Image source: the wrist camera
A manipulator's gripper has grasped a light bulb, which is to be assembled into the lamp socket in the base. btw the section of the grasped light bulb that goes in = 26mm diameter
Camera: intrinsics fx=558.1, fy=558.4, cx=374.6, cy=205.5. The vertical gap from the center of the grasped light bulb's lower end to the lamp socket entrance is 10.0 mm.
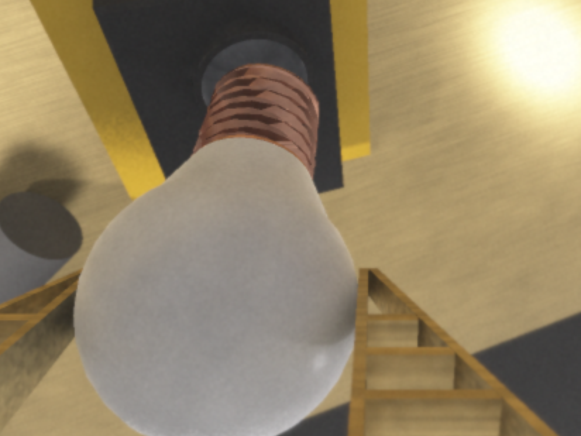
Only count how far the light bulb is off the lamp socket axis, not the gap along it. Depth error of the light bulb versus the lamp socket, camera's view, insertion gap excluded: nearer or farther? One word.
nearer
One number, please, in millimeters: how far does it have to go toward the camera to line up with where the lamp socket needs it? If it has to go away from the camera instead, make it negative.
-1 mm
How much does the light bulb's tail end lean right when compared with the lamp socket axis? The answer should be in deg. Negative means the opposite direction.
-18
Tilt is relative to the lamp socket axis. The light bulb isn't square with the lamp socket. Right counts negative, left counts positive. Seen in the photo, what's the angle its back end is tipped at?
18°
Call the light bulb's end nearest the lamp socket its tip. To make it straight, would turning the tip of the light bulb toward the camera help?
Yes
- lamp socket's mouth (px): [256, 86]
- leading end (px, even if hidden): [266, 106]
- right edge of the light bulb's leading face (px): [314, 102]
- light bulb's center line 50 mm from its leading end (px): [231, 280]
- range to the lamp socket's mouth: 14.7 cm
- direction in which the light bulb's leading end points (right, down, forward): [0.00, -0.75, 0.66]
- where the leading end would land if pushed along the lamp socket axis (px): [258, 82]
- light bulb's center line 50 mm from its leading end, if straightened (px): [320, 270]
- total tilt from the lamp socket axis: 19 degrees
